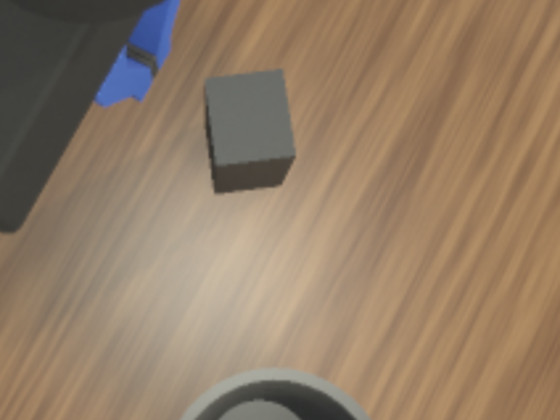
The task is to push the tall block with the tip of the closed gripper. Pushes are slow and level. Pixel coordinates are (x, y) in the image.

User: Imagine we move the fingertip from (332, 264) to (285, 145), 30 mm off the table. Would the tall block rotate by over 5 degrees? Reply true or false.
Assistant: true
